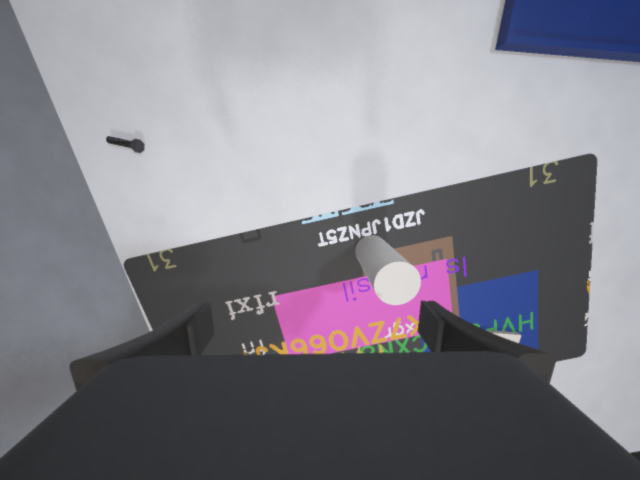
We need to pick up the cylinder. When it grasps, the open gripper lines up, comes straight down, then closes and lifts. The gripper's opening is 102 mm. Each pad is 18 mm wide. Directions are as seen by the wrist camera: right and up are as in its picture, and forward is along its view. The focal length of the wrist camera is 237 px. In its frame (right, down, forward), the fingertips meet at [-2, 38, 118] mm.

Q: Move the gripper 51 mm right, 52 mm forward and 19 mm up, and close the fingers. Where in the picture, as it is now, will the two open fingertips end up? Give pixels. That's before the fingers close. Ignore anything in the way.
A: [317, 267] and [459, 266]

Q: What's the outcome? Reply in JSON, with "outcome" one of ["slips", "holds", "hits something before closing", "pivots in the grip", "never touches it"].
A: {"outcome": "holds"}
